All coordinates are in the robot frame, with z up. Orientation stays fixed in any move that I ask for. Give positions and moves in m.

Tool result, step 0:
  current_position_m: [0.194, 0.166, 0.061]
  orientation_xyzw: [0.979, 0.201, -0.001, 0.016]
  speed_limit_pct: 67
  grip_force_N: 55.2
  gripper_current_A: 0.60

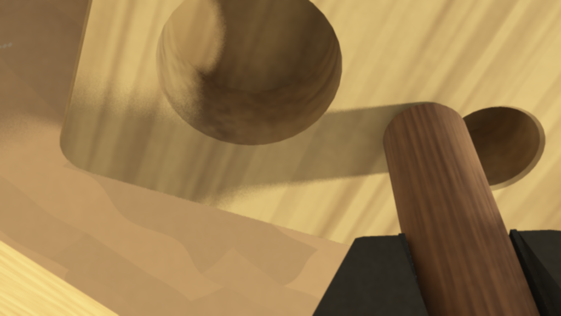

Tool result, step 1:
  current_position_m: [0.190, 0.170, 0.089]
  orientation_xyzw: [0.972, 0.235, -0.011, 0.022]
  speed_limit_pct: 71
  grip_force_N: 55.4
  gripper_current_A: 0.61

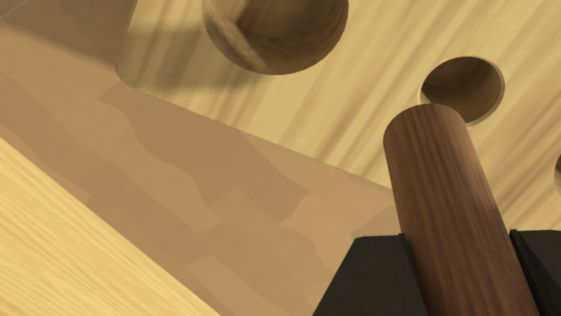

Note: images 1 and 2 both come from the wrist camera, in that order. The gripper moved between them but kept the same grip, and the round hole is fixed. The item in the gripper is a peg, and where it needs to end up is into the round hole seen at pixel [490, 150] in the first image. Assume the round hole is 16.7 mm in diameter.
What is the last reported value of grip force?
55.4 N

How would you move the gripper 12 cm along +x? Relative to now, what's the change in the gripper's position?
[0.120, 0.000, 0.000]
